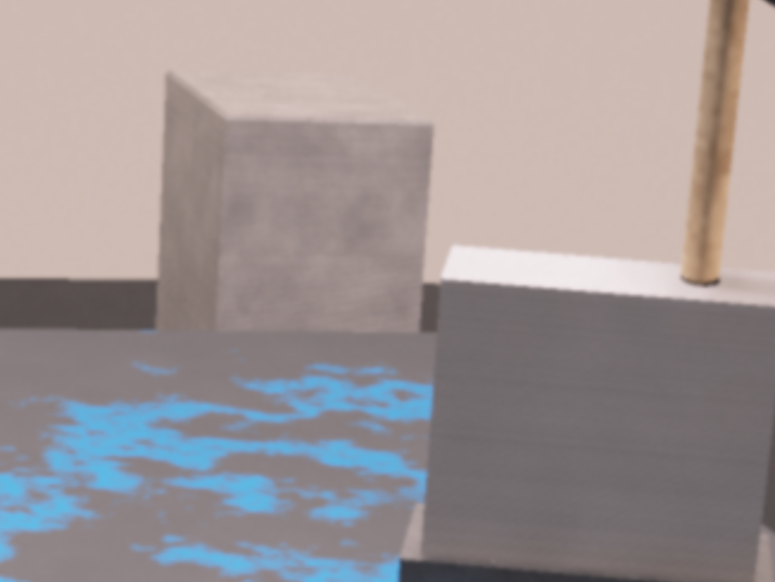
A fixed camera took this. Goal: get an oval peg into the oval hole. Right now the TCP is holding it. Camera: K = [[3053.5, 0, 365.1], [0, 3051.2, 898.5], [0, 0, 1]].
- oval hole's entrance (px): (700, 279)
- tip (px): (699, 278)
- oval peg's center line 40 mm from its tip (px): (726, 27)
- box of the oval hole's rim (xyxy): [679, 271, 720, 286]
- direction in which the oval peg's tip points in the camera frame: [-0.06, 0.92, 0.39]
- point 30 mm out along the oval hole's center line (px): (720, 92)
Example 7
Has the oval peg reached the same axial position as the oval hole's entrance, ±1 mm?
yes
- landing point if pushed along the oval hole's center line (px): (699, 279)
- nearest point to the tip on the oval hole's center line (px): (700, 278)
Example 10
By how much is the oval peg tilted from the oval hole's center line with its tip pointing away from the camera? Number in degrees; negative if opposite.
0
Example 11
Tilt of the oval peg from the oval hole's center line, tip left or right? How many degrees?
0°
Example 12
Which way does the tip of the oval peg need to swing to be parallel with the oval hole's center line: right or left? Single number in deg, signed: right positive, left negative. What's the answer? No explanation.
0
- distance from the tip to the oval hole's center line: 0 mm
